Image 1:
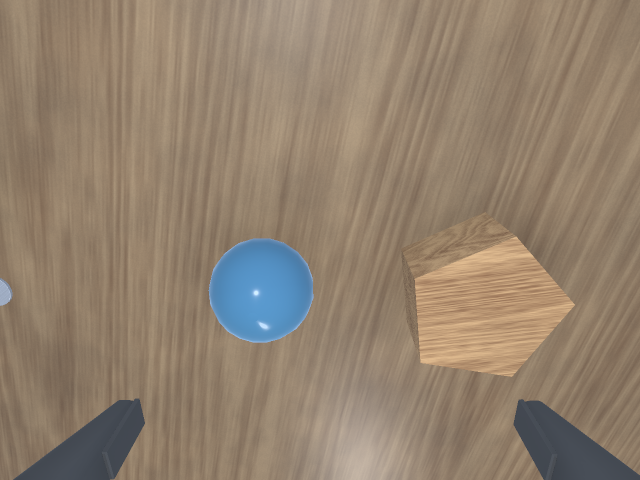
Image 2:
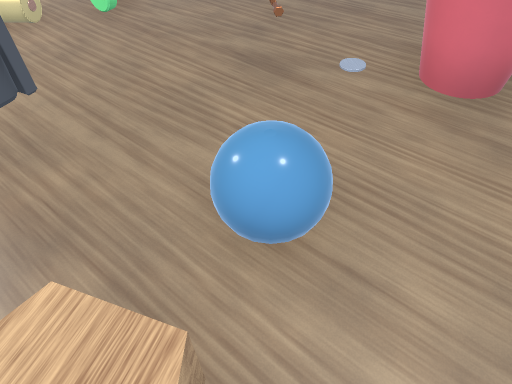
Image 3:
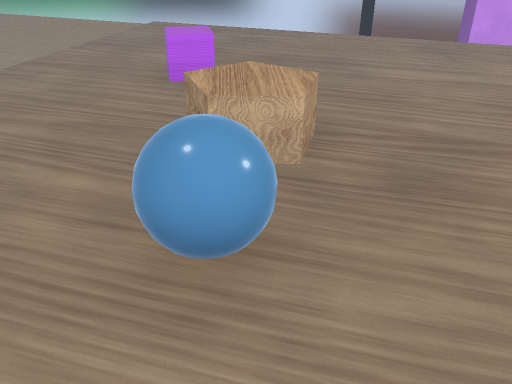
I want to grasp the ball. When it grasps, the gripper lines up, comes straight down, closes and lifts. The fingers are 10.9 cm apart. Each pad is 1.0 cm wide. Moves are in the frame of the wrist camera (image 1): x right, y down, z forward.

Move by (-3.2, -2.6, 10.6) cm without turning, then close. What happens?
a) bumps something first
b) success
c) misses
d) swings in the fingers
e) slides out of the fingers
b

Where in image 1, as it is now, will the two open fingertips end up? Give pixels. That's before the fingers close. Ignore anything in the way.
(170, 283) and (362, 282)

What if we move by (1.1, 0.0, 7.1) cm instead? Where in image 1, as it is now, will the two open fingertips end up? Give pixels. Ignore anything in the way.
(232, 346) and (463, 345)

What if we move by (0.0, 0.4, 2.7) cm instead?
(175, 389) and (477, 390)

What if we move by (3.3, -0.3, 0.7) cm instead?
(256, 391) and (610, 391)

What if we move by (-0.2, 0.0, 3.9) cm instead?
(183, 367) and (461, 367)

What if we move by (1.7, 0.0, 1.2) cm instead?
(212, 394) and (550, 394)
